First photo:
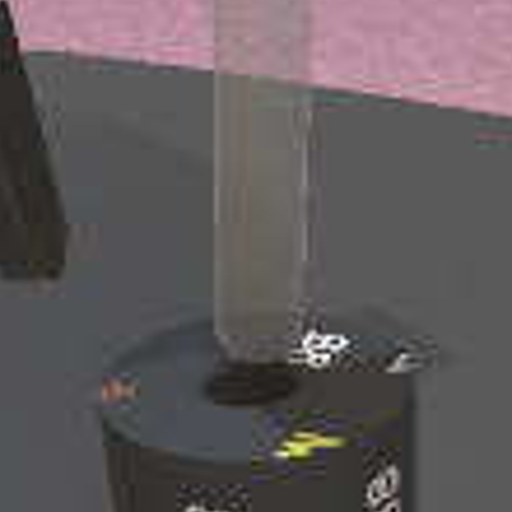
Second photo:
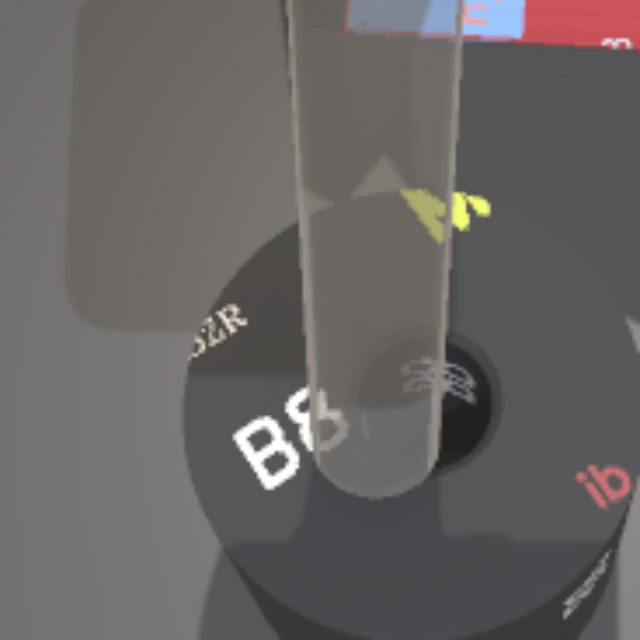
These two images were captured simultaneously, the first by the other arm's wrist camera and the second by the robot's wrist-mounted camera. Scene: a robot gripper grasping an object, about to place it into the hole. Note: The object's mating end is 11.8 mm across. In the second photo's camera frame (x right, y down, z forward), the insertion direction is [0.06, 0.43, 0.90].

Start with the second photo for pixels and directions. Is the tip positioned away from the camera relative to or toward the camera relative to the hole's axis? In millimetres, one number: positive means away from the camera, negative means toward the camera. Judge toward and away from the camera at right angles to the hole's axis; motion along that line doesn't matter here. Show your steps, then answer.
The second photo: tip at x=375, y=445, hole at x=424, y=399
The first photo: tip at x=259, y=338, hole at x=250, y=381
Let g be the gap along the axis, d the offset away from the second photo's camera, and s the offset to the right in the second photo
s ≈ -5.2 mm
In the second photo it looks -3.6 mm out along the axis: 0.3 g + 0.95 d + 0.05 s = -3.6
In the first photo it looks 5.9 mm out along the axis: 0.89 g - 0.38 d - 0.26 s = 5.9
Solving: g = 3.2 mm, d = -4.5 mm
Final answer: -4.5
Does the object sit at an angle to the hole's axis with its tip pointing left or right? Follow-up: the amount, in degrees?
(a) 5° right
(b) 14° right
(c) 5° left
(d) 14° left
c
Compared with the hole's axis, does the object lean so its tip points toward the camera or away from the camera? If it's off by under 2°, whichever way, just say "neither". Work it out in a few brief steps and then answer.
Tip at x=375, y=445
50 mm back along its center line: x=375, y=88
If it were straight, that would be at x=332, y=238
The difference has a component of 151.1 px away from the camera
At about 13.23 px/mm, that's 151.1 / 13.23 = 11.4 mm
Its rear end leans asin(11.4 / 50) = 13° that way, so its tip points toward the camera
Final answer: Toward
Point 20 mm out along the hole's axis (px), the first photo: x=240, y=245
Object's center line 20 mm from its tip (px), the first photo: x=260, y=221
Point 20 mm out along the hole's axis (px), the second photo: x=416, y=329
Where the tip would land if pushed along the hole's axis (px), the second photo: x=377, y=454
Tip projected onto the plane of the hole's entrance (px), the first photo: x=260, y=359
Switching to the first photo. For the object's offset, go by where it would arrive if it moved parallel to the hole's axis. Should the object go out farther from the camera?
No
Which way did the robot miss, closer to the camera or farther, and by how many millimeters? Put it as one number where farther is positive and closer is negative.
+6.6 mm
